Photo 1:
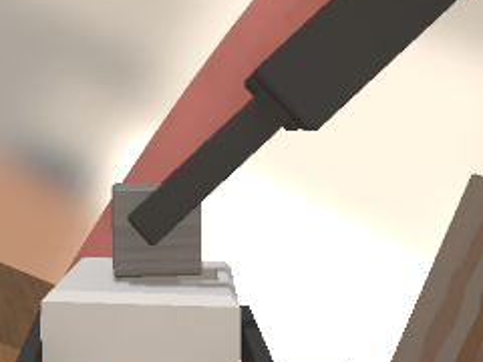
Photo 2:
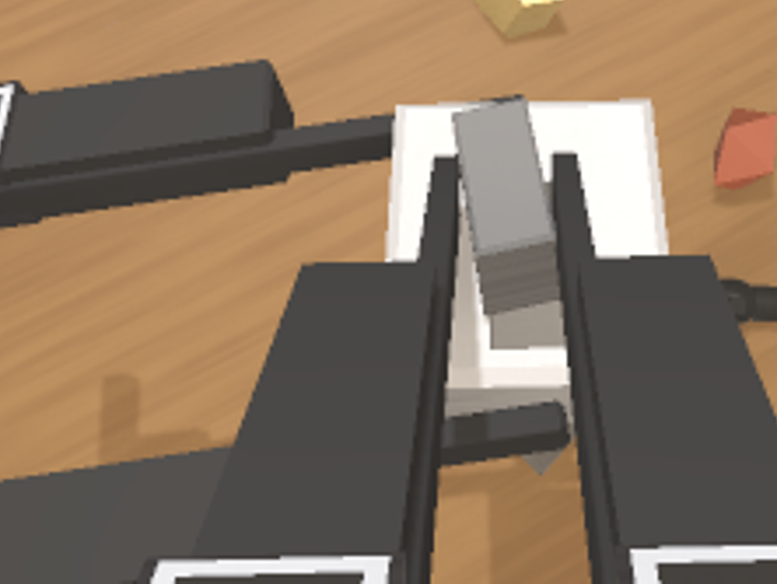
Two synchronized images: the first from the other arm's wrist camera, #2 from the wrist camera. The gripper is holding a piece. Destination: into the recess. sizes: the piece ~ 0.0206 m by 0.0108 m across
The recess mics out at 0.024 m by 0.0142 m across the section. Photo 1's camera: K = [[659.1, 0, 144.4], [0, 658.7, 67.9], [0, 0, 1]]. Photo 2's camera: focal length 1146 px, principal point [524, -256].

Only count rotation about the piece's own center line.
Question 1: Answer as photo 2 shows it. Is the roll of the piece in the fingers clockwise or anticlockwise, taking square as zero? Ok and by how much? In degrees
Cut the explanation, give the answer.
Anticlockwise, 10 degrees

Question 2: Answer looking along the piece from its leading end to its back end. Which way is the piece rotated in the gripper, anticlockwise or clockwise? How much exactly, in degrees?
Clockwise, 10 degrees

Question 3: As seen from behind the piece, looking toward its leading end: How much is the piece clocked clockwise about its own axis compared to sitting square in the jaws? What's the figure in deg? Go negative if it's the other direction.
-10
